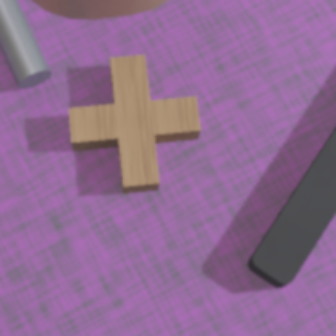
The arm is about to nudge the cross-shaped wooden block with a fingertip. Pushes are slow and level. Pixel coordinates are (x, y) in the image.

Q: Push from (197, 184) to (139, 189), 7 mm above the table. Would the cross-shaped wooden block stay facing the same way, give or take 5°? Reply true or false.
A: false
